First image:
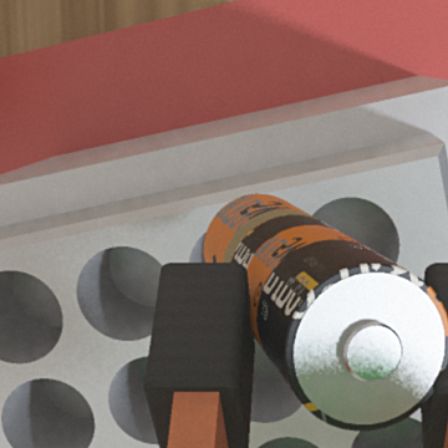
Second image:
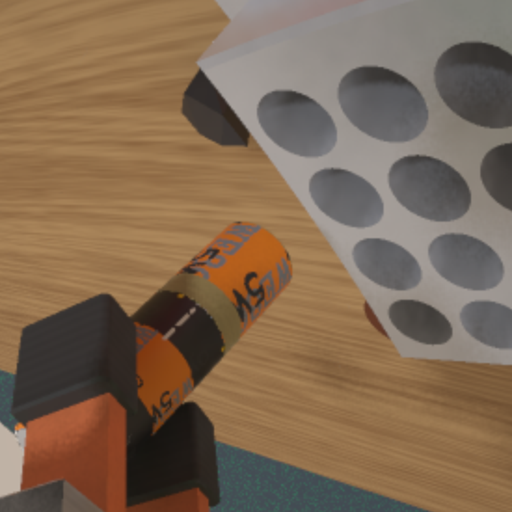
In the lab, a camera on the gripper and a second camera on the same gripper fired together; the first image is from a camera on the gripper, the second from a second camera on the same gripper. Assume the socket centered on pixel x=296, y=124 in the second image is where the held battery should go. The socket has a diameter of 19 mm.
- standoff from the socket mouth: 26.4 mm
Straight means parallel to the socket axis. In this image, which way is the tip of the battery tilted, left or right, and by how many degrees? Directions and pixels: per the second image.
Right, 11 degrees
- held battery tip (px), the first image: (258, 248)
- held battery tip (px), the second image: (256, 257)
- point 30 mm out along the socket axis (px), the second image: (237, 217)
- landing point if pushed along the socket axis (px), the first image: (268, 223)
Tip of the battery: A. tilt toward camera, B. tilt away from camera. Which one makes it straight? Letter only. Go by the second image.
A
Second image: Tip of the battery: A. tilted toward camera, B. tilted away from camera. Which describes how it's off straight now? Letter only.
B
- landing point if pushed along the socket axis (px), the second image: (303, 177)
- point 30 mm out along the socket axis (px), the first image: (353, 279)
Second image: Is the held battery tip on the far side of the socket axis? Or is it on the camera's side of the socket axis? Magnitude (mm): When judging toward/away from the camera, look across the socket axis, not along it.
far side, 14.5 mm
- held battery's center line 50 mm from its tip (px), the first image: (334, 317)
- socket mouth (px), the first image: (350, 246)
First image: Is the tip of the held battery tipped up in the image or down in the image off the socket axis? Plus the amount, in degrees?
down, 1°
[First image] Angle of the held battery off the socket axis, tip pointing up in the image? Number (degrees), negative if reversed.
-1
